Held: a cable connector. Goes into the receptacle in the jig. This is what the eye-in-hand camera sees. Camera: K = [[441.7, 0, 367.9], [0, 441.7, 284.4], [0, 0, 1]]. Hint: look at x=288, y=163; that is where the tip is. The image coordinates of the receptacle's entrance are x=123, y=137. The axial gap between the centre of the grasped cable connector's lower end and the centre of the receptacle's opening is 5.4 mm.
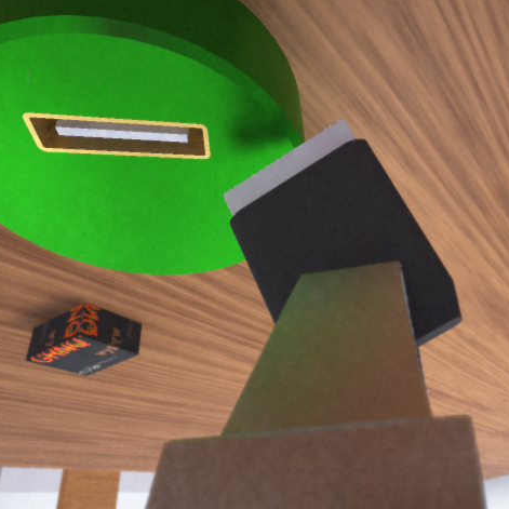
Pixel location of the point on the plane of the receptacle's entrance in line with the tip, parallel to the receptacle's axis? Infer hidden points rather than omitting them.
x=286, y=145
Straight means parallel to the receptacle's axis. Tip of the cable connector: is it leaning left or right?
Left.
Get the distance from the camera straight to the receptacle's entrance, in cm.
10.0 cm
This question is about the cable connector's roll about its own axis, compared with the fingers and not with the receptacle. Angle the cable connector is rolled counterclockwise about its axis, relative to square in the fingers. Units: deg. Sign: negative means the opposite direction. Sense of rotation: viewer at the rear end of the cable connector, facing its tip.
+14
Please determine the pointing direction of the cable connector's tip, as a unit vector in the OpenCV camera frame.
[-0.46, -0.83, 0.31]
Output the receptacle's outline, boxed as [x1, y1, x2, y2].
[28, 116, 205, 155]
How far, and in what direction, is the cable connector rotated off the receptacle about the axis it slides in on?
31 degrees counterclockwise
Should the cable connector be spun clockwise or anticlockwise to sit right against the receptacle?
clockwise
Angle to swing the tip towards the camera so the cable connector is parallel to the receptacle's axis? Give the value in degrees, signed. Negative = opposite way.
-3
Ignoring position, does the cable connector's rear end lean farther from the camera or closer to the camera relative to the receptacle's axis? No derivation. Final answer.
farther
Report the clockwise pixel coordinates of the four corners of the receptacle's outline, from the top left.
x=28, y=116, x=202, y=128, x=205, y=155, x=43, y=147
